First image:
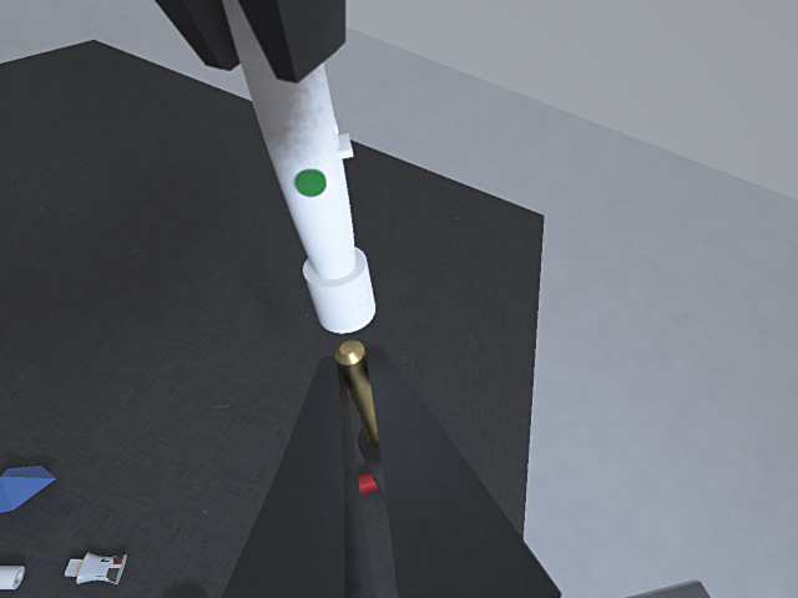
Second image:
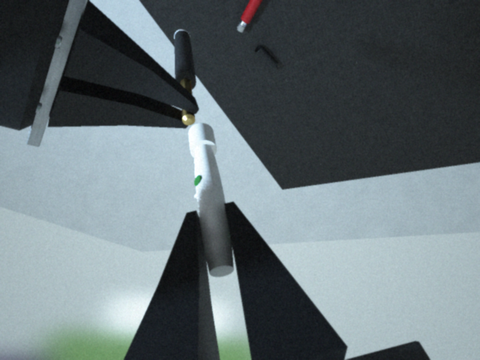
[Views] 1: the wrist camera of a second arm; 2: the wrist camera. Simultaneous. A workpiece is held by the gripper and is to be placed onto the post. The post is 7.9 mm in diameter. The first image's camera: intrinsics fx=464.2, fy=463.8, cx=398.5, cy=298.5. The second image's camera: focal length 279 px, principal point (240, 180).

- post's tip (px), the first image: (347, 347)
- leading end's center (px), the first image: (346, 311)
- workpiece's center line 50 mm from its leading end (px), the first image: (300, 132)
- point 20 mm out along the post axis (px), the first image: (329, 297)
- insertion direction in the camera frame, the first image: [0.12, 0.65, 0.75]
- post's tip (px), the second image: (188, 121)
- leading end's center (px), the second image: (201, 132)
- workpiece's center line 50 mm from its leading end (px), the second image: (210, 194)
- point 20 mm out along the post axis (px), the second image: (190, 141)
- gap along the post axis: 3.5 mm
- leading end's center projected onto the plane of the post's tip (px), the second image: (200, 129)
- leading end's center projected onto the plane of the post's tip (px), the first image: (349, 319)

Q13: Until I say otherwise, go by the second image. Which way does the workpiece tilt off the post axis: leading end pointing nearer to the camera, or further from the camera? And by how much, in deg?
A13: nearer, 3 degrees

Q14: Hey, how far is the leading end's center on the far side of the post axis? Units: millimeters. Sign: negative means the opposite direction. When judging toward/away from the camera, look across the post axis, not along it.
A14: +6.6

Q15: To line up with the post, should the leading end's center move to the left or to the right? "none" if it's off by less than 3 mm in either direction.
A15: left

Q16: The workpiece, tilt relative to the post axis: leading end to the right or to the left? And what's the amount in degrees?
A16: left, 1 degree

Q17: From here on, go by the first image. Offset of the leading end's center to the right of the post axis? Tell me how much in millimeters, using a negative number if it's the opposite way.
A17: +2.8

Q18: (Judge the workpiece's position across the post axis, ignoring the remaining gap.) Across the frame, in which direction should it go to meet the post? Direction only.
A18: left

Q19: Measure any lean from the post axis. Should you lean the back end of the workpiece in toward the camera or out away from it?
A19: toward

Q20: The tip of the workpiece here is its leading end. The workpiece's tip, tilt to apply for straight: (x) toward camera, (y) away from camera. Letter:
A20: y

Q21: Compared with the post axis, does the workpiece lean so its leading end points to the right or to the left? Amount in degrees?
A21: left, 2 degrees

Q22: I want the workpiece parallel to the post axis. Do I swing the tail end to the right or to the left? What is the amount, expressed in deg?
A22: left, 2 degrees
